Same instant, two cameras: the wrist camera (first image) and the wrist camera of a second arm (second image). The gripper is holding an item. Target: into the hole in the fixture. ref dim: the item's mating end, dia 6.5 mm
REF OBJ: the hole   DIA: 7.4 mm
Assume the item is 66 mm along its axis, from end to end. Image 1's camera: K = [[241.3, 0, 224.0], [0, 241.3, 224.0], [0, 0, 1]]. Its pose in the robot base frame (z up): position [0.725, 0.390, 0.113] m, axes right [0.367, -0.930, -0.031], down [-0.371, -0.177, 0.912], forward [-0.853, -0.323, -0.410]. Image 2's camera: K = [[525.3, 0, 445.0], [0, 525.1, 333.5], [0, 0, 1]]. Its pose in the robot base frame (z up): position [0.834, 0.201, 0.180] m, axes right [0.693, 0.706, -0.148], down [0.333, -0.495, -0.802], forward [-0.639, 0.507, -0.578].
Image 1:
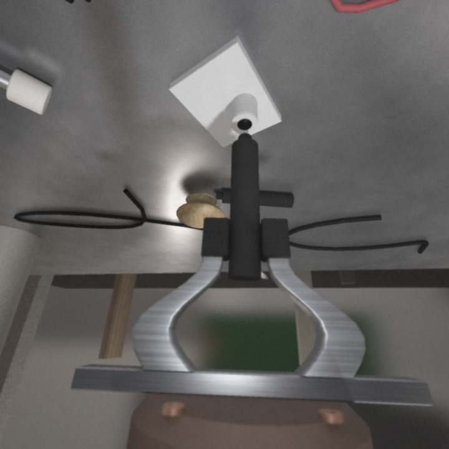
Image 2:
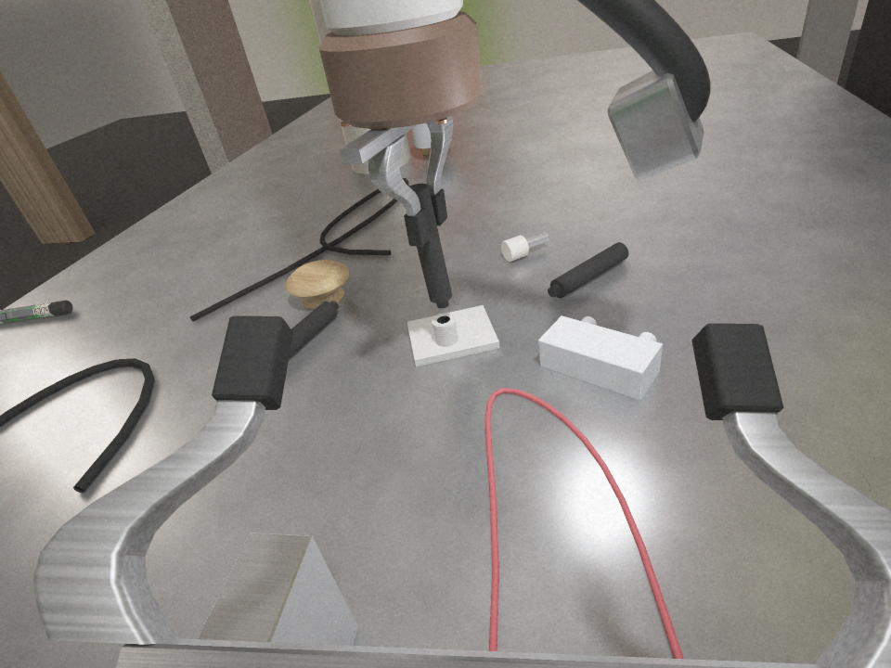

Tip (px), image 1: [244, 137]
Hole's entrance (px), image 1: [244, 124]
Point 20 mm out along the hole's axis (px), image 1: [244, 156]
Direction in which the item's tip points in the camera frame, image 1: [0.03, -0.93, 0.36]
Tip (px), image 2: [442, 305]
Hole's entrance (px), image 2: [443, 319]
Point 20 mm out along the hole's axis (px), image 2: [437, 288]
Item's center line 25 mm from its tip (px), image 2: [433, 264]
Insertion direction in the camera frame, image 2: [0.15, 0.80, 0.58]
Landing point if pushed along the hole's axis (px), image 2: [445, 320]
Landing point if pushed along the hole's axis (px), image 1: [244, 122]

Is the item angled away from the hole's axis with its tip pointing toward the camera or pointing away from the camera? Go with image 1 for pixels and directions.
Toward

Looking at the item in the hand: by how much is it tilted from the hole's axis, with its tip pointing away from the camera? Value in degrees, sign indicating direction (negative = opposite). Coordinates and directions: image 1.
-3
